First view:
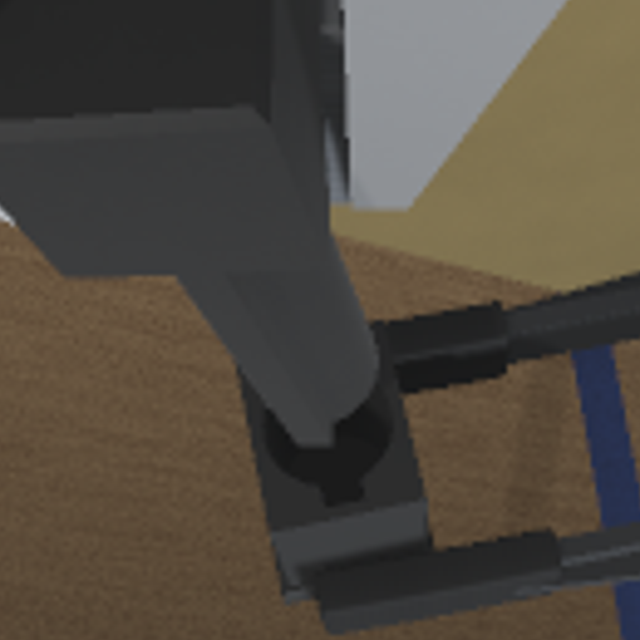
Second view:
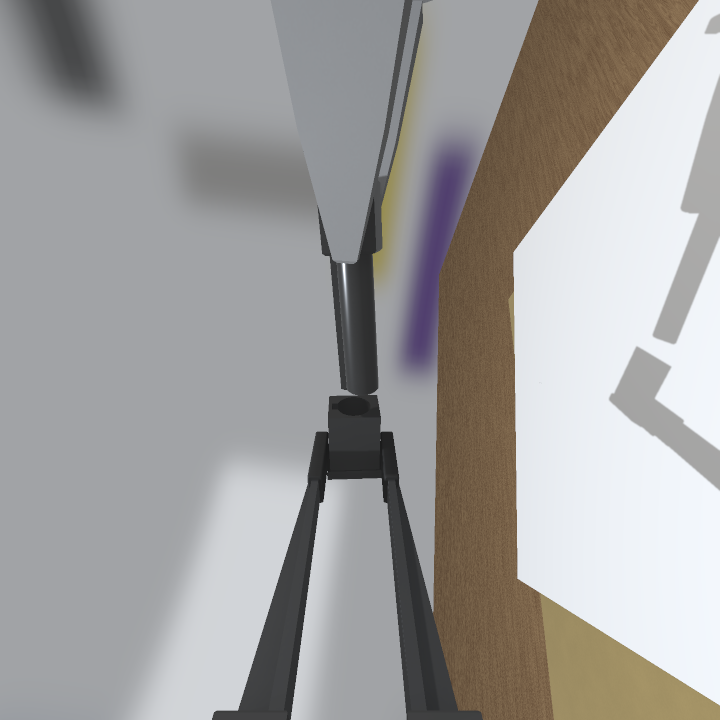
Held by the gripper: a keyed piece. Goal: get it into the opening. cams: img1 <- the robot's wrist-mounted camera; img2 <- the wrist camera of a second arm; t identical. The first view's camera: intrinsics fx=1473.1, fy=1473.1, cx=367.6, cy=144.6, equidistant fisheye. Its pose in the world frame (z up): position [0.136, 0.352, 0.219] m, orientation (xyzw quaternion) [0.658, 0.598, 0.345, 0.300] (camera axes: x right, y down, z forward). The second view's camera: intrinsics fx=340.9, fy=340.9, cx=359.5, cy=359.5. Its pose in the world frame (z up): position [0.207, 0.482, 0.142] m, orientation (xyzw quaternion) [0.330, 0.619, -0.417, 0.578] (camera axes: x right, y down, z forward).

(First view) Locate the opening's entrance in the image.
(327, 423)
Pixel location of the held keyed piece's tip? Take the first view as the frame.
(316, 365)
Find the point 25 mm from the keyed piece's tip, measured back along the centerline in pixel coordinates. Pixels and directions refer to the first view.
(279, 297)
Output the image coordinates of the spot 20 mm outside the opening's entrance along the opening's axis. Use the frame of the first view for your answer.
(316, 366)
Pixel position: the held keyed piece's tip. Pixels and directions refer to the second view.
(362, 389)
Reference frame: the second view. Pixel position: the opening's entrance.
(353, 406)
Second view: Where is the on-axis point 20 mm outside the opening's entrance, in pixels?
(353, 368)
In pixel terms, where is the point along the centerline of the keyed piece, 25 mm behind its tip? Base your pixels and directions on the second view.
(359, 337)
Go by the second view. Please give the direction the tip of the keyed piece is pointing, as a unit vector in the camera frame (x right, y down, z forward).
[0.06, 0.94, 0.35]
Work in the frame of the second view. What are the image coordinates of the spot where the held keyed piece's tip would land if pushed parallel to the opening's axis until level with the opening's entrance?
(362, 405)
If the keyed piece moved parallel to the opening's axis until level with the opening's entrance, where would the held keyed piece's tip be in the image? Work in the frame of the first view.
(321, 392)
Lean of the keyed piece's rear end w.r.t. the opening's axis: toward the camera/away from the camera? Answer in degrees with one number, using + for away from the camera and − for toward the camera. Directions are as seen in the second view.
5
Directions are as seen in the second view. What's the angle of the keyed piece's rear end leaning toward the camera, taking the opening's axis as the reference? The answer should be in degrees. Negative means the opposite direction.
-5
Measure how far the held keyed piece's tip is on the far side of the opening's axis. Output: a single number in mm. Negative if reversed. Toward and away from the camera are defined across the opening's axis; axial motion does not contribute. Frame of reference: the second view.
0.0
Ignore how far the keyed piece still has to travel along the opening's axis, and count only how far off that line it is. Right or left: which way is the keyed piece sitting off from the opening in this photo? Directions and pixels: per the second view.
right
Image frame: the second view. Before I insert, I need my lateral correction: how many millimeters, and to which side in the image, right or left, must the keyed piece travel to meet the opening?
4.2 mm, left
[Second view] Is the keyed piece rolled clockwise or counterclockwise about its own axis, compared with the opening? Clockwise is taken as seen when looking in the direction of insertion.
Clockwise
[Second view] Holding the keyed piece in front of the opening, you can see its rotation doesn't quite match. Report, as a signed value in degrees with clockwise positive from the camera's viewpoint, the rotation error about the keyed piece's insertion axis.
+12 degrees
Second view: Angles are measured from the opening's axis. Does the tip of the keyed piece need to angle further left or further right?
Further left
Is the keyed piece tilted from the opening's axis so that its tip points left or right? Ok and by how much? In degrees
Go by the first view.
5° right
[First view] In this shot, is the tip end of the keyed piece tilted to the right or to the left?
It's tilted to the right.
